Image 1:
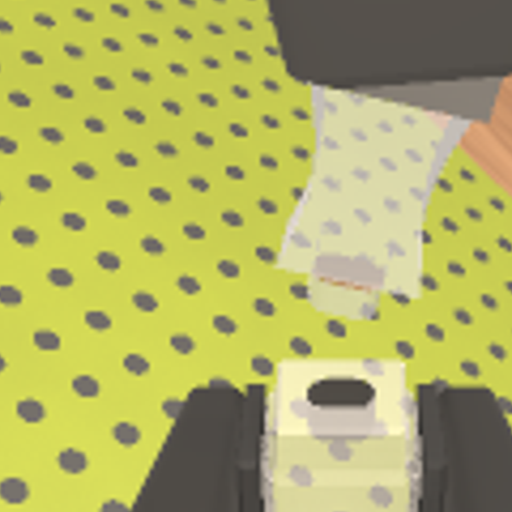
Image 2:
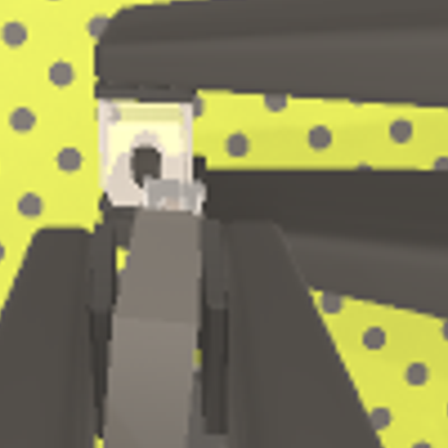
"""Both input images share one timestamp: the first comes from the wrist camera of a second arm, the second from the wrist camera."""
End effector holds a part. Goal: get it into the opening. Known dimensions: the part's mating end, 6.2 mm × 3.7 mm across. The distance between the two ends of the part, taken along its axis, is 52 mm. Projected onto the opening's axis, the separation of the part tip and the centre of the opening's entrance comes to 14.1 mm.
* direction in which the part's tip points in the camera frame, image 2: [0.03, -0.31, 0.95]
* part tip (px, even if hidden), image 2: (171, 213)
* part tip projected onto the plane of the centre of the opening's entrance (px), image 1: (341, 417)
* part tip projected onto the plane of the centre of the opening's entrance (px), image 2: (169, 166)

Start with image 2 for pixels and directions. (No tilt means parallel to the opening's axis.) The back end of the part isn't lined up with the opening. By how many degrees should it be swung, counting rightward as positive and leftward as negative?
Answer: +3°

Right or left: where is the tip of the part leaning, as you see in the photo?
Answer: right

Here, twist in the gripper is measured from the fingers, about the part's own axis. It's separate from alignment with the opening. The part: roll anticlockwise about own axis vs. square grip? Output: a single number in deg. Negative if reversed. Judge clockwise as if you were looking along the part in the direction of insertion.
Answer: -6
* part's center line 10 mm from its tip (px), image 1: (364, 207)

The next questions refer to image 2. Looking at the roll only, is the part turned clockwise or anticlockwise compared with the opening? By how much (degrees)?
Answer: 6° clockwise
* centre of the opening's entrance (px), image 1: (341, 393)
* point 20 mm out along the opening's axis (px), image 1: (341, 227)
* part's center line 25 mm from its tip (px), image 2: (163, 283)

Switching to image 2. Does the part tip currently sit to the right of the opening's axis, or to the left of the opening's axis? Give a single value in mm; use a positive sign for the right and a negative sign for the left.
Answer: 3.4

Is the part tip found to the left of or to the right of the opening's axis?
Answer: right
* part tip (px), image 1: (341, 304)

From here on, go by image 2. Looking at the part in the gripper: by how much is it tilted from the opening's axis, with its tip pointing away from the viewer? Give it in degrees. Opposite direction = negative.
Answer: 11
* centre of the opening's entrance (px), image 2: (146, 166)

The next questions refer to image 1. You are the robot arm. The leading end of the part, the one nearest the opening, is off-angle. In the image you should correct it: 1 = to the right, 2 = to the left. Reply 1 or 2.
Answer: 1

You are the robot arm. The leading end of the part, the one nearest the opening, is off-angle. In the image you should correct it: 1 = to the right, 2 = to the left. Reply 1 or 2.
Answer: 1
